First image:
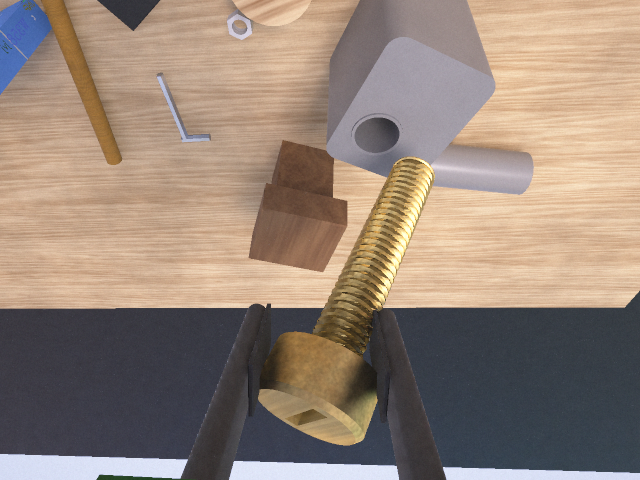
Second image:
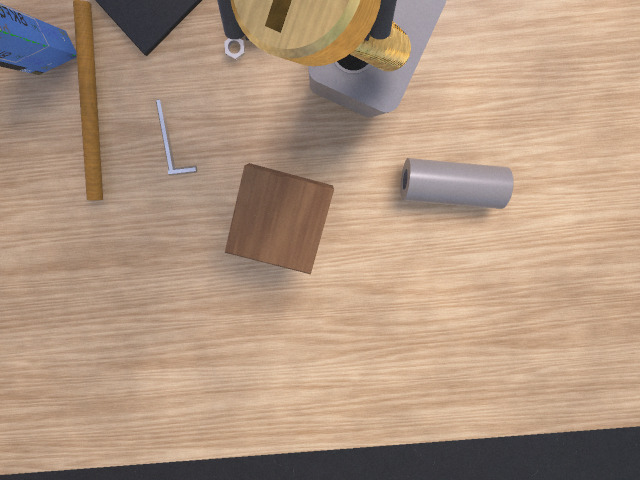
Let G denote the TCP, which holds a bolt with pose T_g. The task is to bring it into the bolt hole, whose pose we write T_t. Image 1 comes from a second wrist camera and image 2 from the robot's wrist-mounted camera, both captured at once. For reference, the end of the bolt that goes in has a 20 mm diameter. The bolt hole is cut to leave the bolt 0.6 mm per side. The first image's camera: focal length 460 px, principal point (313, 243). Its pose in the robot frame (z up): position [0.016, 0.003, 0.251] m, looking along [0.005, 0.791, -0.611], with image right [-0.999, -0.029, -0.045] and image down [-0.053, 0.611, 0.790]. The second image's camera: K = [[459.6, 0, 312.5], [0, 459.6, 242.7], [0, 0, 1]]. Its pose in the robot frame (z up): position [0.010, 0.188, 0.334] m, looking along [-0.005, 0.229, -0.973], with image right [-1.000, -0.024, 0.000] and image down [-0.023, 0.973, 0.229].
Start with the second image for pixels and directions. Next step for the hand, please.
Tilt the bolt's tail end 21.5° right, pivoting on its leading end. Move the bolt 16 mm left and 4 mm toward the top of the picture. Then slide it straight in.
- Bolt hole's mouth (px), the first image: (376, 135)
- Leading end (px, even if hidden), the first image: (414, 172)
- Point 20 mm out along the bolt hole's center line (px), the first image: (378, 164)
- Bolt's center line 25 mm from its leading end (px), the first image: (397, 210)
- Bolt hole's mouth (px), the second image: (353, 49)
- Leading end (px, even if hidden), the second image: (391, 50)
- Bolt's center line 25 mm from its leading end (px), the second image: (379, 41)
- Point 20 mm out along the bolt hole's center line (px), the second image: (357, 41)
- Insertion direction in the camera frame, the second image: [0.00, -0.23, 0.97]
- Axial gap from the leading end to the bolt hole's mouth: 20 mm
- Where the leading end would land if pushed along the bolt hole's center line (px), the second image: (384, 57)
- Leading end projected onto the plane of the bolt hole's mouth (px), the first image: (410, 143)
